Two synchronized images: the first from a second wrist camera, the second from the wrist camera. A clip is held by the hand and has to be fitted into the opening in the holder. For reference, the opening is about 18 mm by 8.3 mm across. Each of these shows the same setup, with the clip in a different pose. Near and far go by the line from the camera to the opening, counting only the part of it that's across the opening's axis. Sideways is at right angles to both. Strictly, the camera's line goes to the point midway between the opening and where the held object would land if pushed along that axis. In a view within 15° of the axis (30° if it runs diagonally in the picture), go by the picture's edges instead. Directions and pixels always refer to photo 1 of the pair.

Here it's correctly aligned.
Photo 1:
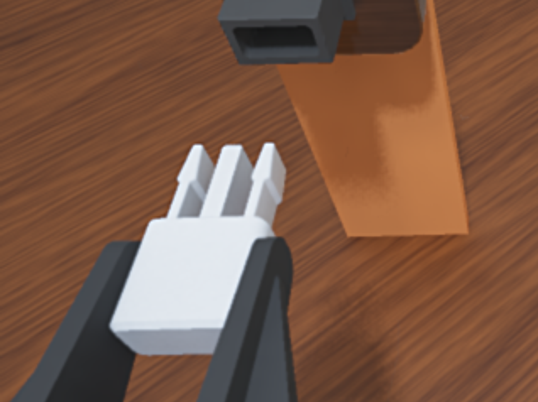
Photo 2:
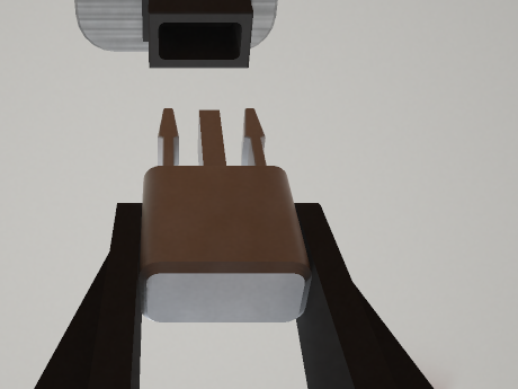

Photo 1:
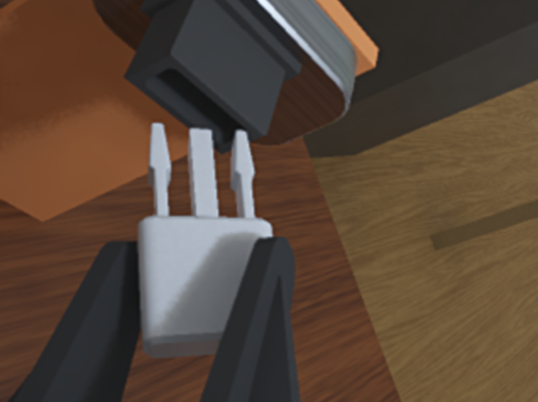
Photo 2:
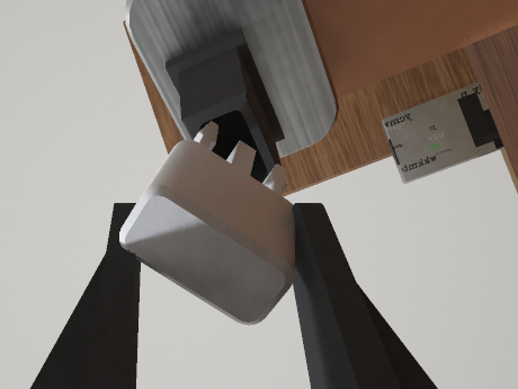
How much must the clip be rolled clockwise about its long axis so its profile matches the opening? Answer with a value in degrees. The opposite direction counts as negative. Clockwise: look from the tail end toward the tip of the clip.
+35.3

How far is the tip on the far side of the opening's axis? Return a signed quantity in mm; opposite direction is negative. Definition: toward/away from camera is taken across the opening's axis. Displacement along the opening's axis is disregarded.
+1

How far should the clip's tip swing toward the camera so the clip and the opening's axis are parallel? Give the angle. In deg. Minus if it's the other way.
-5.8

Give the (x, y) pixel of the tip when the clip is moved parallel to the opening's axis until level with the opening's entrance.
[206, 117]

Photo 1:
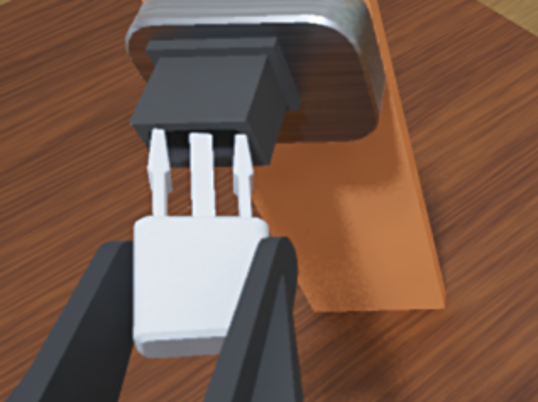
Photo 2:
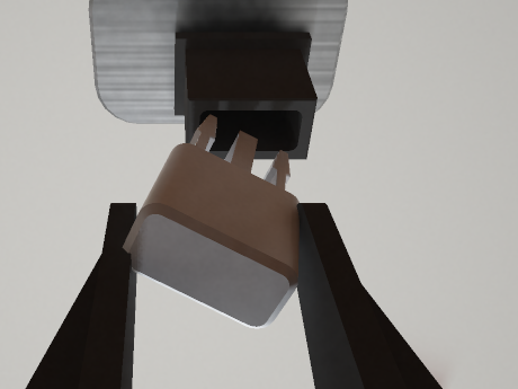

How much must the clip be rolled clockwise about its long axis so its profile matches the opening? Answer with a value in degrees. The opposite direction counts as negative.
-22.7

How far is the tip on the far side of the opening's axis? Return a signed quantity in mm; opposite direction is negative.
-3

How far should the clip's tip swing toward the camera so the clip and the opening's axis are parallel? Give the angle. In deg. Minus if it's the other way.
-3.5

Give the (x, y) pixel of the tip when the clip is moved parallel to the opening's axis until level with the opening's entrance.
[204, 135]

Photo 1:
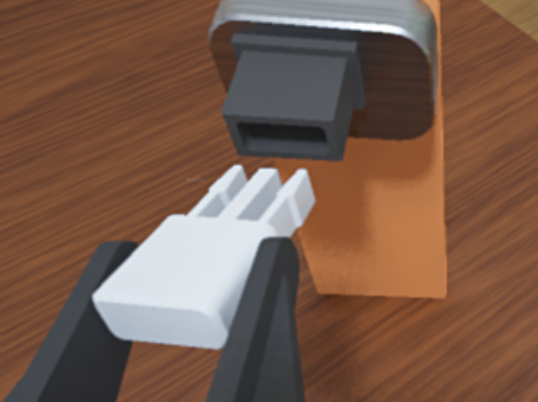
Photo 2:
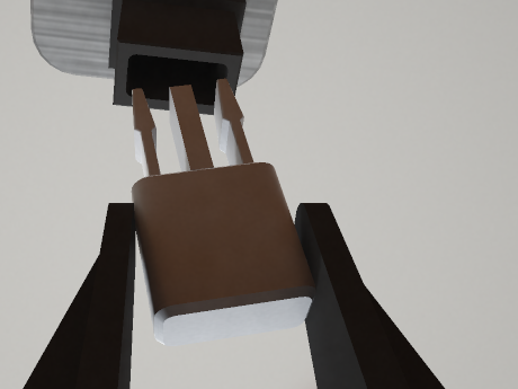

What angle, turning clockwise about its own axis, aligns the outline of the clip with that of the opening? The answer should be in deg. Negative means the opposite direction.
+7.8

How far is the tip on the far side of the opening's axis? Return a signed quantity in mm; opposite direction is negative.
+2

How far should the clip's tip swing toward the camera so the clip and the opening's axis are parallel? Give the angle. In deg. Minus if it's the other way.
+8.8

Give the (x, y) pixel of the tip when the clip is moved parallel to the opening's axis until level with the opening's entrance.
[285, 145]
